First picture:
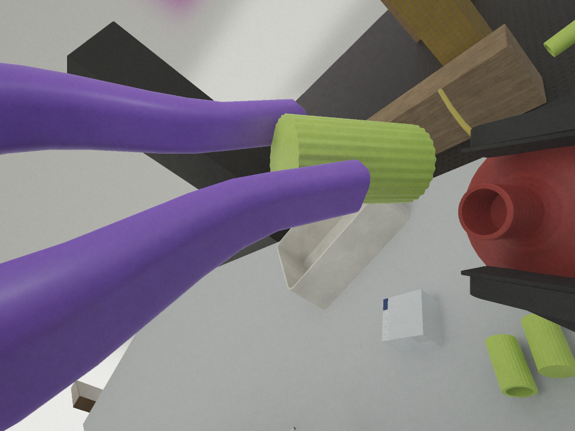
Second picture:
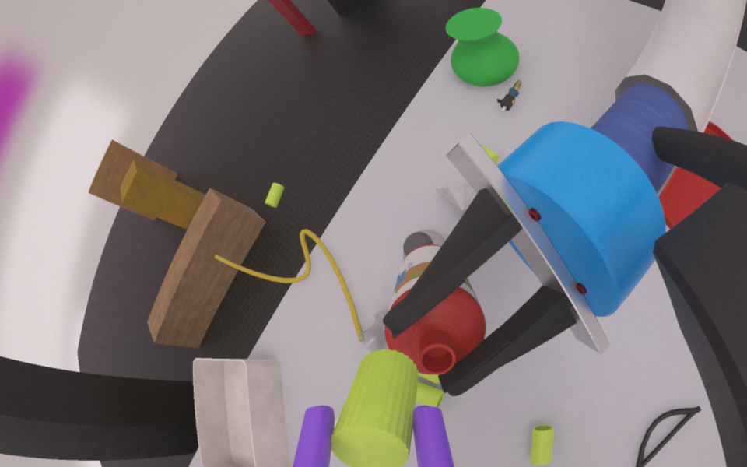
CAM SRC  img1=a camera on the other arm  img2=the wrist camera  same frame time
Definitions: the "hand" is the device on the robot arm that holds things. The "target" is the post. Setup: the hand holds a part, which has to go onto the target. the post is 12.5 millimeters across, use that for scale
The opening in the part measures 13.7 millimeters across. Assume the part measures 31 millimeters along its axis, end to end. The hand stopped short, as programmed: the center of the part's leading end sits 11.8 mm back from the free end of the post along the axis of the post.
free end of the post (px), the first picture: (482, 211)
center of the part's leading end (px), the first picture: (405, 164)
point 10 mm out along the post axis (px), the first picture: (450, 212)
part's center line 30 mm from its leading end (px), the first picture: (285, 160)
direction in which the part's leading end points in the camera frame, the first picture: [0.94, -0.03, 0.33]
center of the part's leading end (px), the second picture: (388, 373)
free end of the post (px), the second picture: (437, 360)
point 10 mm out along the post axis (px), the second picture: (438, 377)
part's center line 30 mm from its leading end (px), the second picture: (369, 449)
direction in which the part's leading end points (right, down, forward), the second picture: [0.18, -0.21, 0.96]
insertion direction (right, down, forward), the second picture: [0.15, -0.15, 0.98]
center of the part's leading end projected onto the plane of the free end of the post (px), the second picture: (392, 354)
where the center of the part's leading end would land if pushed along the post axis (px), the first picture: (442, 167)

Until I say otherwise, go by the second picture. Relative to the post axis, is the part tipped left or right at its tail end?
left

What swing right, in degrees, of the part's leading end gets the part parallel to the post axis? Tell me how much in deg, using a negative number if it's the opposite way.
-1.6

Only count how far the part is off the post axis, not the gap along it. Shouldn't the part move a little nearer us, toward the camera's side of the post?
No

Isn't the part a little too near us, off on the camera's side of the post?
Yes

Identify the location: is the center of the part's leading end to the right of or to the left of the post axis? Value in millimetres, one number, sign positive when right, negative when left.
-15.3
